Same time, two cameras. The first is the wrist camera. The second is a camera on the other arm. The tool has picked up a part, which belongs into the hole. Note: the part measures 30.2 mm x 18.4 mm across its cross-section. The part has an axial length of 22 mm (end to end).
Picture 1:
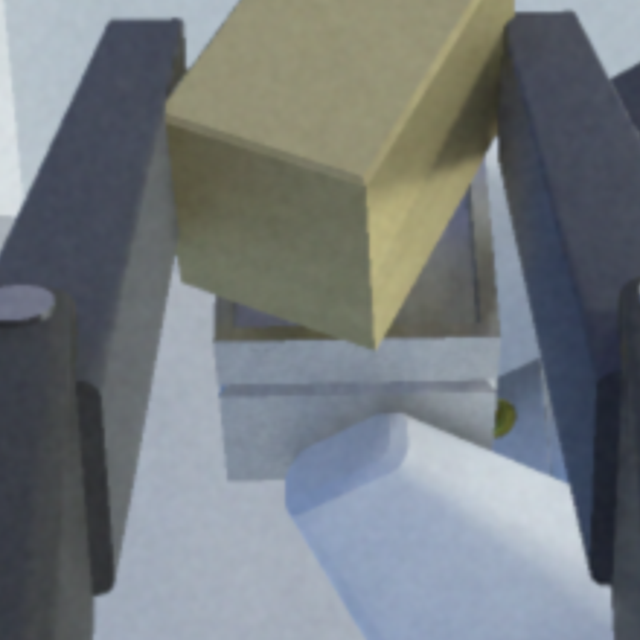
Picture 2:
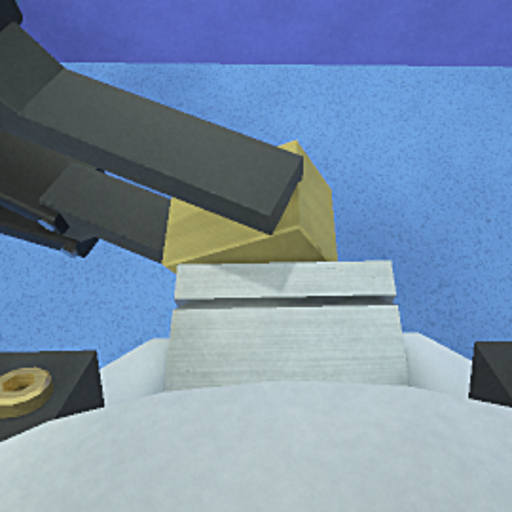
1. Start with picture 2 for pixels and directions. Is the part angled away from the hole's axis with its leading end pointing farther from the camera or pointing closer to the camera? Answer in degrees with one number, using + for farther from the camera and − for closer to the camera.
-1.9
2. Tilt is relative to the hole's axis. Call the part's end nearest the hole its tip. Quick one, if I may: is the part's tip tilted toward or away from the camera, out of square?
Toward
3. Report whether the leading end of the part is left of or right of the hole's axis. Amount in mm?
left, 6.7 mm
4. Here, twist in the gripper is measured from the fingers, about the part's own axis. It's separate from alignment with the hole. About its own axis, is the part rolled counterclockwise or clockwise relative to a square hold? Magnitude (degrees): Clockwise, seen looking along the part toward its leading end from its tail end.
clockwise, 26.1°
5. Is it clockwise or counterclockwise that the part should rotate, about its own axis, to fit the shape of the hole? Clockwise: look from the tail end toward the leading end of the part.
counterclockwise
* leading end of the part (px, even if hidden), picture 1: (352, 197)
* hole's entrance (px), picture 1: (353, 182)
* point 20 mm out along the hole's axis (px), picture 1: (351, 27)
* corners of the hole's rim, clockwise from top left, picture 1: (240, 58), (460, 54), (481, 322), (232, 327)
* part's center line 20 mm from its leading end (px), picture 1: (342, 35)
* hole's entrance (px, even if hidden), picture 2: (285, 293)
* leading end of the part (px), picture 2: (251, 268)
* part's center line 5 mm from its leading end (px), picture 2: (251, 247)
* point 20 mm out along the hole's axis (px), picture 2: (283, 207)
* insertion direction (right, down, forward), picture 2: [0.02, 0.83, -0.56]
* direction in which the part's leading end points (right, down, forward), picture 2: [0.02, 0.81, -0.59]
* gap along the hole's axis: 5.5 mm
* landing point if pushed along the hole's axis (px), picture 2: (250, 294)
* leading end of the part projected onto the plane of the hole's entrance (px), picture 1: (353, 236)
